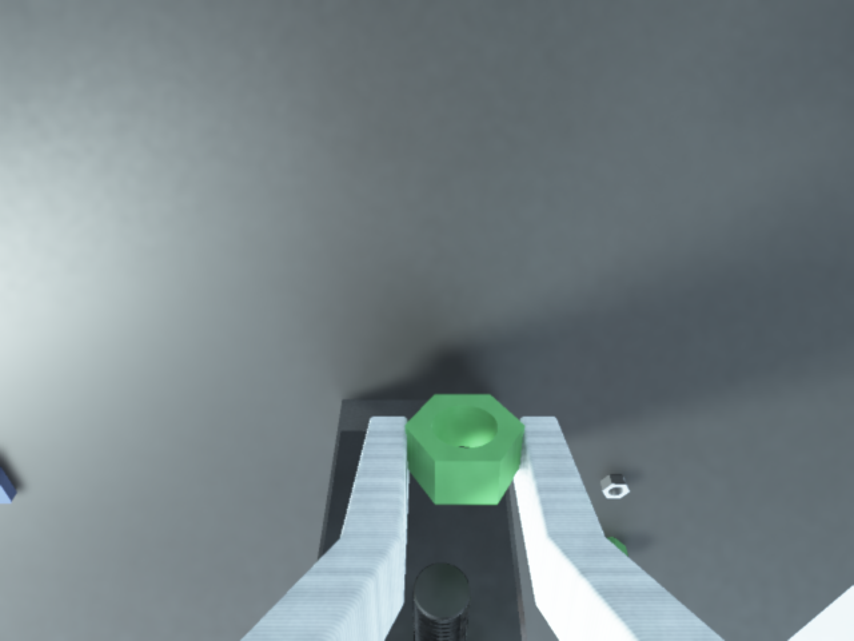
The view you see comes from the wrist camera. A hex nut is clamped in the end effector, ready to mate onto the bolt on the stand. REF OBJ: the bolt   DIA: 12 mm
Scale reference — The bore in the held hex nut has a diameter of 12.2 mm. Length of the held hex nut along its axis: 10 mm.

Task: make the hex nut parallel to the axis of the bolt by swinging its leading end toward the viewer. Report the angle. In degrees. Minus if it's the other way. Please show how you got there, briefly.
Leading end at [463, 467]
10 mm back along its center line: [464, 426]
If it were straight, that would be at [465, 434]
The difference has a component of 8.5 px away from the viewer
At about 4.3 px/mm, that's 8.5 / 4.3 = 2.0 mm
Its tail end leans asin(2.0 / 10) = 12° that way, so its leading end points toward the viewer
Final answer: -12
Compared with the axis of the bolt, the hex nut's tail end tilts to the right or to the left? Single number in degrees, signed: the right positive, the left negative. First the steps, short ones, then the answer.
Leading end at [463, 467]
10 mm back along its center line: [464, 426]
If it were straight, that would be at [465, 434]
The difference has a component of 1.5 px to the left
At about 5.47 px/mm, that's 1.5 / 5.47 = 0.3 mm
Its tail end leans asin(0.3 / 10) = 2° that way, so its leading end points to the right
Final answer: -2
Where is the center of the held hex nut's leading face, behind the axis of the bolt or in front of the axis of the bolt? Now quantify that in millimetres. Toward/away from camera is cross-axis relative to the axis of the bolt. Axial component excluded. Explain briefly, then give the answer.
Leading end at [463, 467], bolt at [441, 589]
Gap along the axis ≈ 22.9 mm
Pushed straight on, it lands at [458, 531]
Its miss has a component of 59.6 px away from the viewer
Scale that way ≈ 4.59 px/mm
Offset = 59.6 / 4.59 = 13.0 mm
Final answer: Behind, 13.0 mm
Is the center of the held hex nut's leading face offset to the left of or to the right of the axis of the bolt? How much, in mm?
Right, 2.7 mm
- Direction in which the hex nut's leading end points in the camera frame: [0.00, 0.88, 0.47]
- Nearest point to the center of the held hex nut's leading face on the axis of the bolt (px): [445, 528]
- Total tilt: 12°
